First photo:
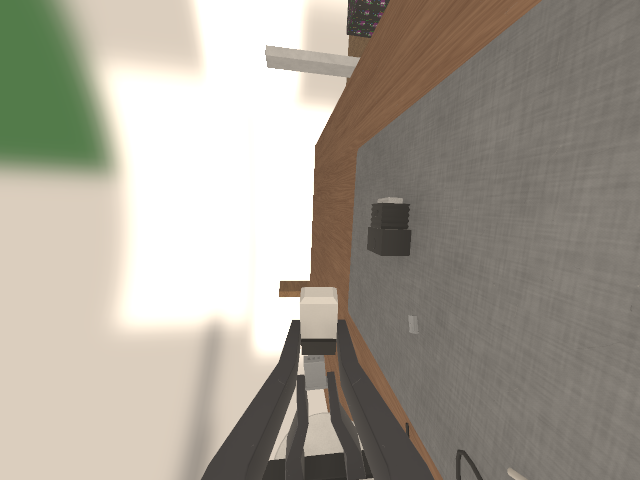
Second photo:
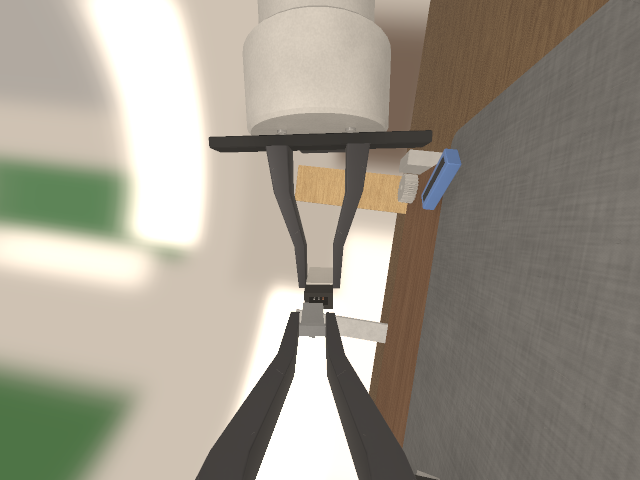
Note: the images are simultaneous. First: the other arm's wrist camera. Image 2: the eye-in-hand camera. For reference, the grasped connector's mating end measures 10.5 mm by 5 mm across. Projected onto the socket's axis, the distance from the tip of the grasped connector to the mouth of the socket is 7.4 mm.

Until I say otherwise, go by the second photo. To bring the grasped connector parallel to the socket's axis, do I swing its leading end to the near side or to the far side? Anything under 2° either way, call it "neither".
Near side
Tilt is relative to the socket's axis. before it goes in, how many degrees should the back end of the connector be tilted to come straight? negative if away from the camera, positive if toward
-4°
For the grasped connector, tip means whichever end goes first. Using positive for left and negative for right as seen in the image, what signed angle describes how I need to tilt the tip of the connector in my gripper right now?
-4°
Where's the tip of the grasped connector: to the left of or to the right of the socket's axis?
Left
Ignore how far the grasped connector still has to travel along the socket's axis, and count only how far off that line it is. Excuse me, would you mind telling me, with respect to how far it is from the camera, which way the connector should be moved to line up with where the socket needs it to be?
Farther from the camera
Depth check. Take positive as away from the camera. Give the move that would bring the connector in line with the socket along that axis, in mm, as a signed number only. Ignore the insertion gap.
+1.3
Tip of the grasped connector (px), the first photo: (313, 358)
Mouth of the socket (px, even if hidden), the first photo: (318, 345)
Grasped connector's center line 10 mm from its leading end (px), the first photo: (315, 372)
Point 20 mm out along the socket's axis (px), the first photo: (318, 371)
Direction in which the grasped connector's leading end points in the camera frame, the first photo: [-0.06, -0.92, -0.39]
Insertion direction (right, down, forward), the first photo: [0.01, -0.90, -0.44]
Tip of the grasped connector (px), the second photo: (313, 306)
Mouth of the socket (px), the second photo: (318, 301)
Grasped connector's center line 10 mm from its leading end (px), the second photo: (312, 318)
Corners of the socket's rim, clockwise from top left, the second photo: (308, 296), (328, 297), (328, 305), (309, 304)
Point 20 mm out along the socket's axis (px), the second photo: (315, 325)
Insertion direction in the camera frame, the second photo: [0.06, -0.35, 0.94]
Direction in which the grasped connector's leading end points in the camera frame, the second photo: [-0.01, -0.30, 0.96]
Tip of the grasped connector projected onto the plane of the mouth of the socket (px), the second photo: (314, 298)
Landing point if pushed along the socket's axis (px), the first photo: (313, 348)
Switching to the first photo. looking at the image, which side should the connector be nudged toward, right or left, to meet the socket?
right
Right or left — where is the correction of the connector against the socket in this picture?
Right
